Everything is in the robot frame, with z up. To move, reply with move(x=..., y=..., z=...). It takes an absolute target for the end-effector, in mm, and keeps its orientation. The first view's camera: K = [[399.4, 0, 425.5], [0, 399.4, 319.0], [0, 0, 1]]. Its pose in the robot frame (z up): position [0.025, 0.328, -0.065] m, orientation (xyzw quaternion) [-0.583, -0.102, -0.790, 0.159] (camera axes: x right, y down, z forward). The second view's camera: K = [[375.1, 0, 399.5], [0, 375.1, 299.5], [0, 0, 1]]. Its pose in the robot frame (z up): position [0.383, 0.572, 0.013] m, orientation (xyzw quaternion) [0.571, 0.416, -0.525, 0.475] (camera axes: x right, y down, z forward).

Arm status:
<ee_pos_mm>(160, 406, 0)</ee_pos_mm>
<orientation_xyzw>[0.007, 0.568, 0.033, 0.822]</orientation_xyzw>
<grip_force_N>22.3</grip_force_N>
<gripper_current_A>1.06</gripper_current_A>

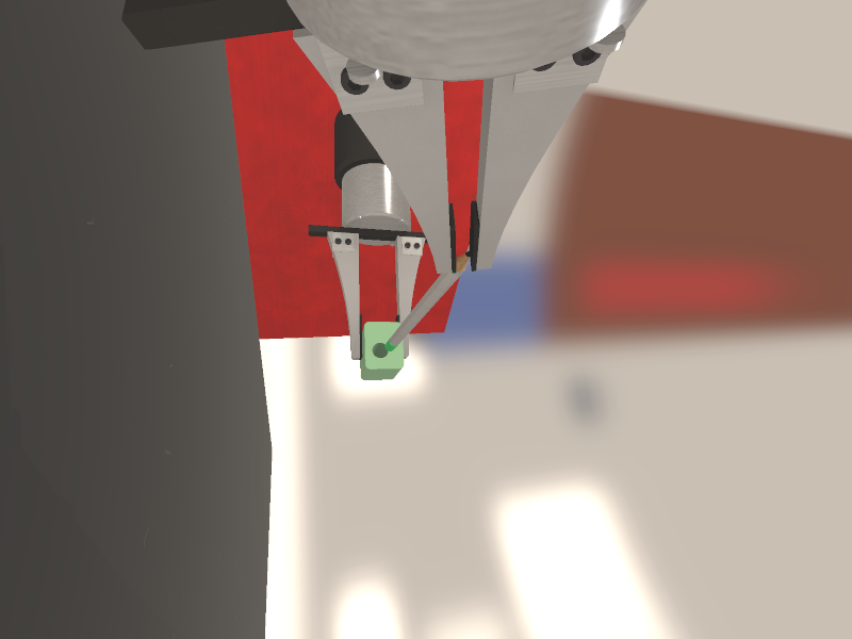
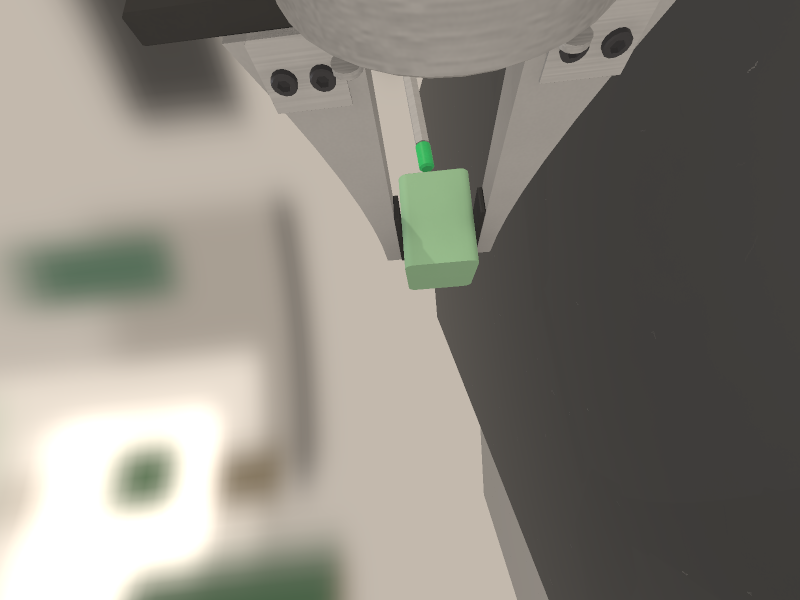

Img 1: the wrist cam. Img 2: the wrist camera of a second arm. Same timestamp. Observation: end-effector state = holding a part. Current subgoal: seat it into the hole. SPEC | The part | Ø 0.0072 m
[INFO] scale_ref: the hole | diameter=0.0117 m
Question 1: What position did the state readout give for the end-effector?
(160, 406, 0)

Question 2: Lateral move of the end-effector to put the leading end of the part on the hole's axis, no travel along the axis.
move(x=160, y=408, z=-4)

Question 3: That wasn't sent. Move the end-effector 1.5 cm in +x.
move(x=175, y=406, z=0)
